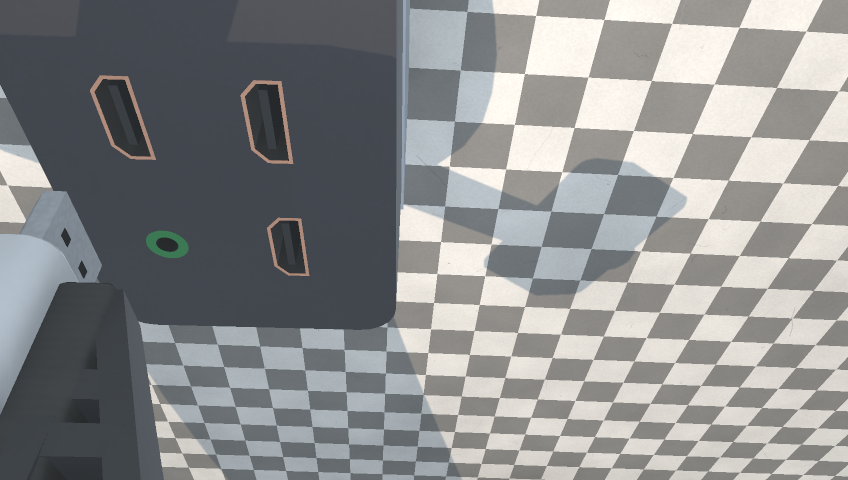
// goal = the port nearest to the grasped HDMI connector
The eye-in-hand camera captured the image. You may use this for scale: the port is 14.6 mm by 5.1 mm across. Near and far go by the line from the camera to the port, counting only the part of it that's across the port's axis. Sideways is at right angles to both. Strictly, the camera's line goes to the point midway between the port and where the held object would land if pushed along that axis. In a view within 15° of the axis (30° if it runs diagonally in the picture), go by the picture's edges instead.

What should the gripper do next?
It's lined up and straight, so guide it straight in.
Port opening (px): (121, 119)
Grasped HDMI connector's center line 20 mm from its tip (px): (4, 361)
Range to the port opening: 11.7 cm
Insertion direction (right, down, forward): [0.01, -0.74, 0.67]
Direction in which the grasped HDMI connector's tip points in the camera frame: [0.01, -0.74, 0.67]
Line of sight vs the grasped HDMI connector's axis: 53°
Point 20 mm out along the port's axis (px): (76, 215)
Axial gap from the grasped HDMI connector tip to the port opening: 22 mm
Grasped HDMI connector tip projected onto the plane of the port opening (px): (120, 119)
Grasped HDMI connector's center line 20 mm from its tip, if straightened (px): (5, 361)
